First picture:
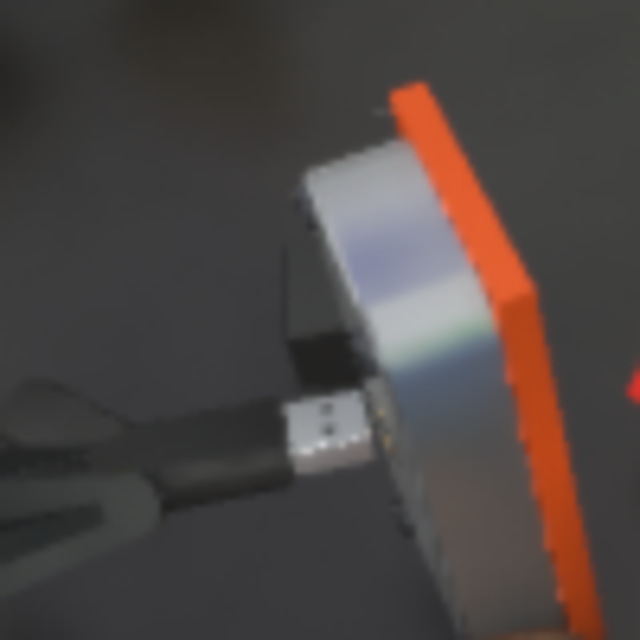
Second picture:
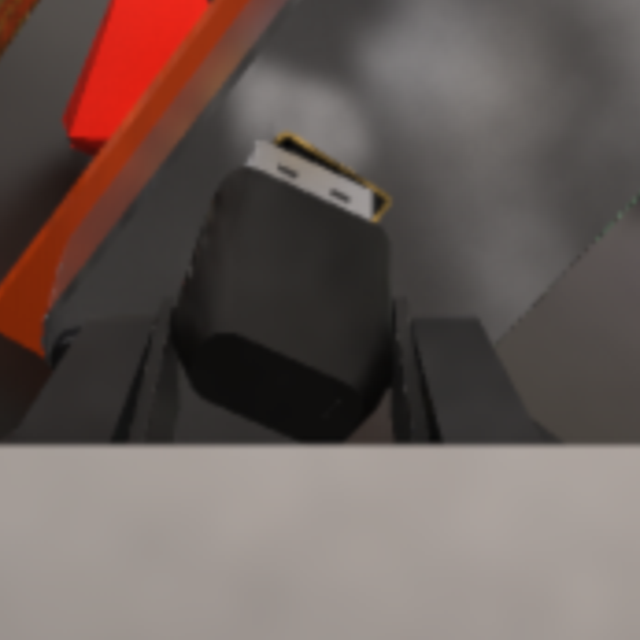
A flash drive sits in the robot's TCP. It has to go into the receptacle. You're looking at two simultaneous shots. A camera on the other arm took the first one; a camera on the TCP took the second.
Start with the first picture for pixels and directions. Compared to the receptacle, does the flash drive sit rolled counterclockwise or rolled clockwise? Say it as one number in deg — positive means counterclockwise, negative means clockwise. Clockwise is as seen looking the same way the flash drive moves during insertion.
11.2
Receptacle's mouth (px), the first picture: [384, 429]
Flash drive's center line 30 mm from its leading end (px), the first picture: [169, 463]
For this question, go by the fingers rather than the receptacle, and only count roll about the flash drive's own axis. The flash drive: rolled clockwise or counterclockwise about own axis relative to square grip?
Clockwise
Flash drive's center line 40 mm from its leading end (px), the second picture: [277, 381]
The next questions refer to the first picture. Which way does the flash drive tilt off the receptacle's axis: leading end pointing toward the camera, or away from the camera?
Toward
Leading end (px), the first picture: [368, 424]
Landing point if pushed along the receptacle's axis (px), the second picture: [305, 174]
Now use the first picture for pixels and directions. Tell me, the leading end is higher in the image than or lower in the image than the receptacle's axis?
Higher
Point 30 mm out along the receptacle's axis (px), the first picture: [193, 504]
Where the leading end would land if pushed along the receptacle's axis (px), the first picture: [380, 420]
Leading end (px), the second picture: [306, 184]
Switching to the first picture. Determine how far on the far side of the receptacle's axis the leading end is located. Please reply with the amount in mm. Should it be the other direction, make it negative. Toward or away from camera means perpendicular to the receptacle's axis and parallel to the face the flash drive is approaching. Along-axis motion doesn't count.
1
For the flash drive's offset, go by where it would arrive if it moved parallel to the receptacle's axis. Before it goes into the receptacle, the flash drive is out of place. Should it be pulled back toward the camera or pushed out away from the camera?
Pulled back
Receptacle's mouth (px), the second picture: [322, 185]
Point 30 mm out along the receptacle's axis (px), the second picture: [332, 373]
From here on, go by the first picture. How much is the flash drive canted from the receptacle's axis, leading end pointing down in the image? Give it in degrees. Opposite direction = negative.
10.0
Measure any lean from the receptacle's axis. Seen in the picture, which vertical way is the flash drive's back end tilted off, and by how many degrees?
Up, 10.0°
